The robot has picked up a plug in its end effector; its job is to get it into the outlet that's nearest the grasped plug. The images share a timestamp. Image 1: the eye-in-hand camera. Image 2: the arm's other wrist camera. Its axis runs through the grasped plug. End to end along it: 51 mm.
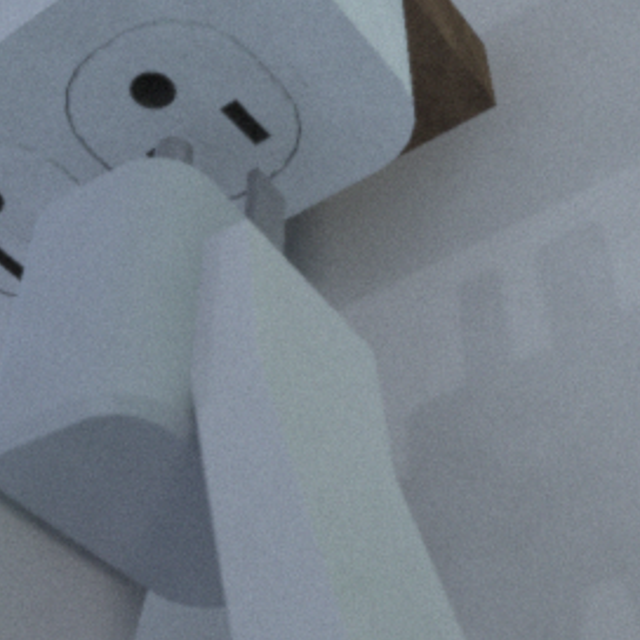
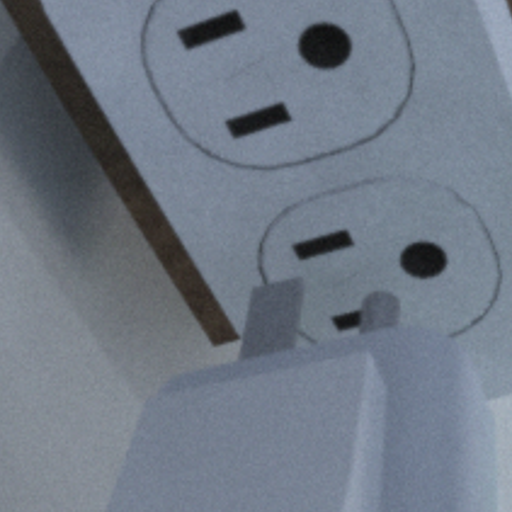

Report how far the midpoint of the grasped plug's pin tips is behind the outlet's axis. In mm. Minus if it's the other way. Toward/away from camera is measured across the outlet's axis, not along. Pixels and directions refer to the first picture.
3.9
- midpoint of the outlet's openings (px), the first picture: (182, 120)
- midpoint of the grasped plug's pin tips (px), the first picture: (202, 178)
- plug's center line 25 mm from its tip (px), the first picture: (185, 326)
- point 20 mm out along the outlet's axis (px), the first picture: (166, 227)
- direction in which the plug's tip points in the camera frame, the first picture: [0.02, -0.69, 0.73]
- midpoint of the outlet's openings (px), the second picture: (379, 272)
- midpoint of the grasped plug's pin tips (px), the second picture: (336, 313)
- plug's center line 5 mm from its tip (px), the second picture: (333, 340)
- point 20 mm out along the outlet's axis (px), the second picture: (371, 383)
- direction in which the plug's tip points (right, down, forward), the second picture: [0.02, -0.69, 0.73]
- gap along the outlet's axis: 6.3 mm
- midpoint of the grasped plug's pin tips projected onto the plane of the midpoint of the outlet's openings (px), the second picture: (340, 280)
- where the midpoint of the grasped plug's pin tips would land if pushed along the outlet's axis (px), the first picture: (206, 146)
